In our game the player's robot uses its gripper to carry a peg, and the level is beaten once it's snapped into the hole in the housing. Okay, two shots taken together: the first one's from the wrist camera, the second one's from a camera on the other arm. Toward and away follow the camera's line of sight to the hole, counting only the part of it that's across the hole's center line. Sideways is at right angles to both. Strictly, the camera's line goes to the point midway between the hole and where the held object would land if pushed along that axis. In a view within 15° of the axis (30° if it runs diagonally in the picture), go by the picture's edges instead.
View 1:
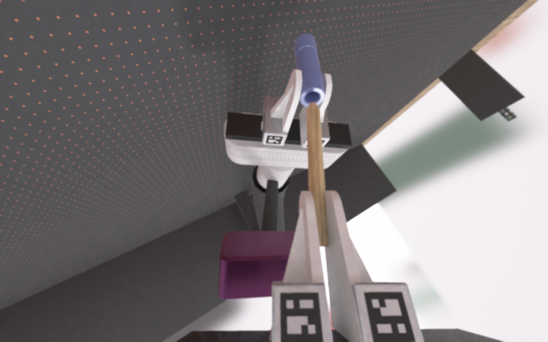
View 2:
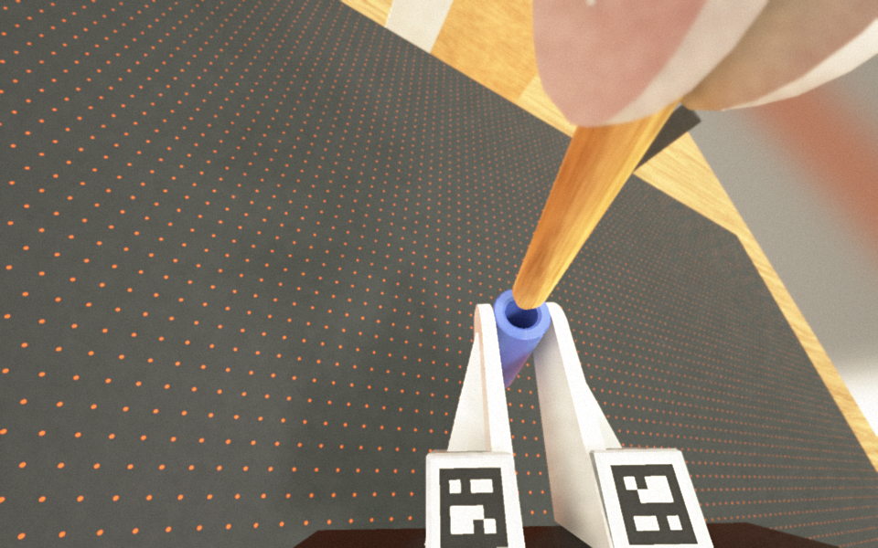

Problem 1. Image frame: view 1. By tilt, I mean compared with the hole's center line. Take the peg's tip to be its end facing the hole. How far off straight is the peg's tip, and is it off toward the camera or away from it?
5°, toward the camera

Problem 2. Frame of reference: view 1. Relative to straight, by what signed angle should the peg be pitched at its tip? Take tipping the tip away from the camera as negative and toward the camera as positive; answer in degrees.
-5°

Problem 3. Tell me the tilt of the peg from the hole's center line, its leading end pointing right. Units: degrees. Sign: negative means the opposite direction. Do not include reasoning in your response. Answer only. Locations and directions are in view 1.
4

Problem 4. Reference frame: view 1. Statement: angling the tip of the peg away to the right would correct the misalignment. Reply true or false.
false

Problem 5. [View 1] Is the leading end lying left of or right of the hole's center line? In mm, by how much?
0 mm

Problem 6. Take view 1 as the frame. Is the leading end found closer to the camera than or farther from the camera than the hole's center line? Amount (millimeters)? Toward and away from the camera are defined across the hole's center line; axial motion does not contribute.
0 mm

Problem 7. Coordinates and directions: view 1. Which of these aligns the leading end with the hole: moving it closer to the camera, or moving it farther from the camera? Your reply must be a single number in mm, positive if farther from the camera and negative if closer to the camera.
0
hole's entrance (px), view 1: (312, 98)
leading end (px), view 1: (312, 105)
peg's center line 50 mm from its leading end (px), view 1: (316, 187)
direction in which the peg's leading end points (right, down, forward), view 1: [0.03, -0.93, 0.35]
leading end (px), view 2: (525, 300)
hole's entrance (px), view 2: (522, 312)
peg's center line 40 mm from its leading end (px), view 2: (584, 187)
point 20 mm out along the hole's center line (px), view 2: (541, 269)
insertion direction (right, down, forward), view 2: [0.02, 0.56, 0.83]
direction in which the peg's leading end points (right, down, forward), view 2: [0.04, 0.46, 0.89]
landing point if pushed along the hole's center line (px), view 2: (520, 311)
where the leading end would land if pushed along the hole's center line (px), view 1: (311, 97)
